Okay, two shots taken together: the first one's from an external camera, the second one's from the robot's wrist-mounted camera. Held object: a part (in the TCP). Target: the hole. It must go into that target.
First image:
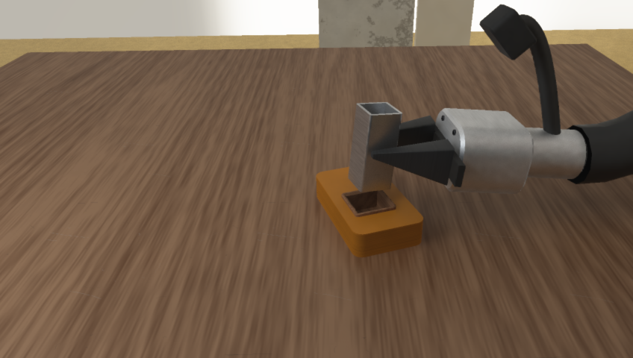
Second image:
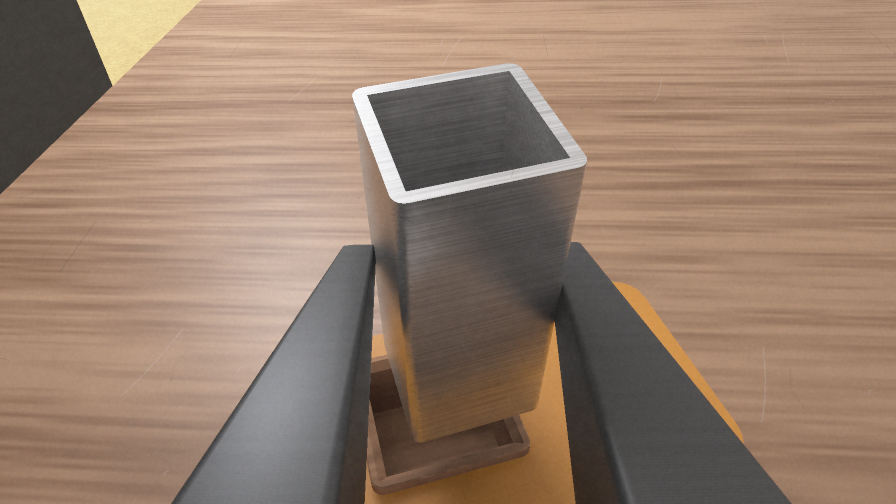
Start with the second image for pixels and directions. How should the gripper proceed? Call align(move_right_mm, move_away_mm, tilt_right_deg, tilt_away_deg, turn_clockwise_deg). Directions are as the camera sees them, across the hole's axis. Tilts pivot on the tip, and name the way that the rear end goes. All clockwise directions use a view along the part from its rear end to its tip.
align(-6.4, 1.5, -2, 6, 2)

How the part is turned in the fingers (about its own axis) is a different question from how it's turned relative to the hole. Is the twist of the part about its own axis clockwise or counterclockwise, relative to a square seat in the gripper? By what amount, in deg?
16° counterclockwise
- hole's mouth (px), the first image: [368, 199]
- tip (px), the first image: [368, 183]
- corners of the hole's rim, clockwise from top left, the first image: [345, 194], [377, 188], [391, 205], [358, 211]
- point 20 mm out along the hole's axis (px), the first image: [368, 180]
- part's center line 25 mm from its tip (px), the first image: [372, 157]
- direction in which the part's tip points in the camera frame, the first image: [-0.08, 0.89, 0.45]
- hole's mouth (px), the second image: [434, 402]
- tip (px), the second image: [458, 371]
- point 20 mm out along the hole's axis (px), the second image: [429, 350]
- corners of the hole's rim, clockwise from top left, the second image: [363, 370], [475, 343], [513, 438], [385, 472]
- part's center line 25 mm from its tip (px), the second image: [459, 305]
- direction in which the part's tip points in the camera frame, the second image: [0.00, 0.68, 0.73]
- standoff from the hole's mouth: 13.6 mm
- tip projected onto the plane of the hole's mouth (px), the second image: [460, 405]
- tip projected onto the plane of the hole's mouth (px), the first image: [368, 195]

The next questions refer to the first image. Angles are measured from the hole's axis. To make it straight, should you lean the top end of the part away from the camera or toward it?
toward

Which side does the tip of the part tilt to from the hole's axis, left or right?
left

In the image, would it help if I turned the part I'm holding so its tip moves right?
Yes

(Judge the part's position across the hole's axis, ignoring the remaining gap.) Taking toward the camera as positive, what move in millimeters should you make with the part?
6.6 mm

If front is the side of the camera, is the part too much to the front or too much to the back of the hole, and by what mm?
Too much to the back, 6.6 mm.
